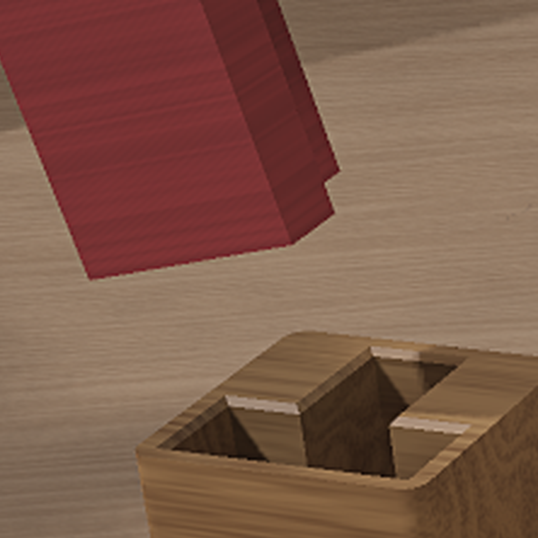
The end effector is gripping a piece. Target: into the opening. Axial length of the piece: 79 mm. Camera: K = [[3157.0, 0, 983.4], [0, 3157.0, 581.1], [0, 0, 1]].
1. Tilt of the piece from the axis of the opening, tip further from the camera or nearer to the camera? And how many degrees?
nearer, 7°

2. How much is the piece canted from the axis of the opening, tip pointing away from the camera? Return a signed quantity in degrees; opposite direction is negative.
-7

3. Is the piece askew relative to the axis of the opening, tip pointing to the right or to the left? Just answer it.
right

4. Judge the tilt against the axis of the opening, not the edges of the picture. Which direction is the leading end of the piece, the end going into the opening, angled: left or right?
right

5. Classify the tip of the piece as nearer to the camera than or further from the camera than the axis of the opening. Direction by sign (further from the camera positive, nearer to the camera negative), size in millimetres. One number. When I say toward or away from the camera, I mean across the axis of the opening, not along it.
-1.7

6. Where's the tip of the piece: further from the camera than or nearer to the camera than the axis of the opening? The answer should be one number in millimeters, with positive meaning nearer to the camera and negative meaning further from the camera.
1.7

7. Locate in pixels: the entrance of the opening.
(352, 405)

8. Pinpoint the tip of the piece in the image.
(252, 218)

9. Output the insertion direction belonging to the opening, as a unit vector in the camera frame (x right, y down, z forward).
[0.04, 0.89, 0.46]

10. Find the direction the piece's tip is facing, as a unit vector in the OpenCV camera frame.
[0.26, 0.89, 0.38]

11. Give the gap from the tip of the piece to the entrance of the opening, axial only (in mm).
28.6 mm

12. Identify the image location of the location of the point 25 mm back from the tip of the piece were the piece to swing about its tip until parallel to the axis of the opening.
(223, 31)

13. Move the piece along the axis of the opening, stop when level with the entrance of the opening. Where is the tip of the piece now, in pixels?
(283, 420)
